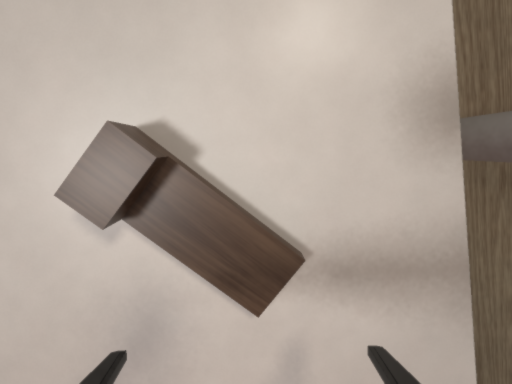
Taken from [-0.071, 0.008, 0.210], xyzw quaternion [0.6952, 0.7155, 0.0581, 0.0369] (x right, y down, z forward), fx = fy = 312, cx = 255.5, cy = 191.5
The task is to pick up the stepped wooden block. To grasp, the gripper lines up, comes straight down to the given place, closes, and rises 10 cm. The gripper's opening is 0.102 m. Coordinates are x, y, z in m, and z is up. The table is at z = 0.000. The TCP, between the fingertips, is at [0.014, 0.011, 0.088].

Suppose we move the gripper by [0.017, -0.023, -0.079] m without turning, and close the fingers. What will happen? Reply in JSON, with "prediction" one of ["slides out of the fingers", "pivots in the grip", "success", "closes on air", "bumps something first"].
{"prediction": "slides out of the fingers"}

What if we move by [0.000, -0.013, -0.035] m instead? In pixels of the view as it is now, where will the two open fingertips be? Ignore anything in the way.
[126, 311] and [317, 308]

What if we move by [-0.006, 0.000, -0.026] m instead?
[146, 309] and [348, 306]
